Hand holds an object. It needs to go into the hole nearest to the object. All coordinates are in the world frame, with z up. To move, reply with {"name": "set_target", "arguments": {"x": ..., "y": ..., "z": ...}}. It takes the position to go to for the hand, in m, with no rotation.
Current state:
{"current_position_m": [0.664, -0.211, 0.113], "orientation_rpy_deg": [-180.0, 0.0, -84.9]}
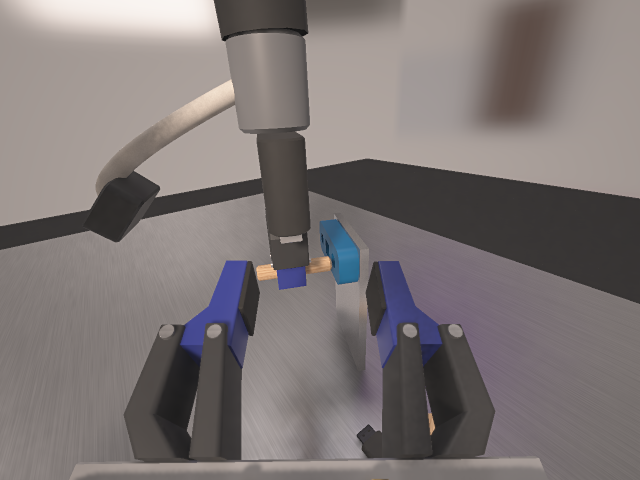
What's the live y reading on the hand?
-0.211 m
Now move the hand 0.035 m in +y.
{"name": "set_target", "arguments": {"x": 0.664, "y": -0.176, "z": 0.113}}
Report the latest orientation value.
[-180.0, 0.0, -84.9]
